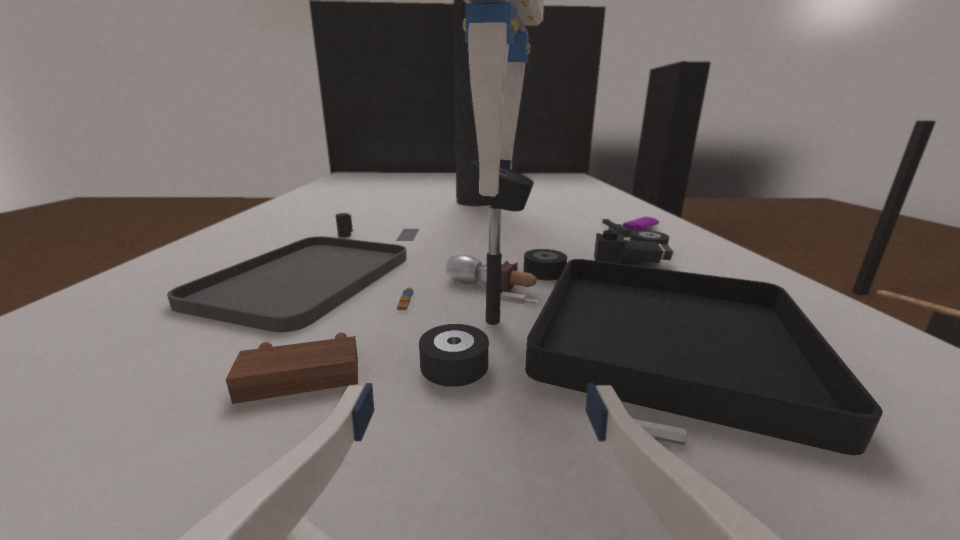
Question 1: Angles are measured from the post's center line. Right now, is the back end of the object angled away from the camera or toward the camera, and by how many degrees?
Toward the camera, 3.5 degrees

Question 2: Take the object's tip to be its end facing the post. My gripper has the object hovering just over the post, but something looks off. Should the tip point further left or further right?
Further right.

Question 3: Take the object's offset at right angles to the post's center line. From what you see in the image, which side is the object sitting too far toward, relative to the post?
The left

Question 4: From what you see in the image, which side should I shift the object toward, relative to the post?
The right

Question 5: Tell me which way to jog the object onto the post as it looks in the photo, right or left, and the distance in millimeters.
Right, 1.1 millimeters
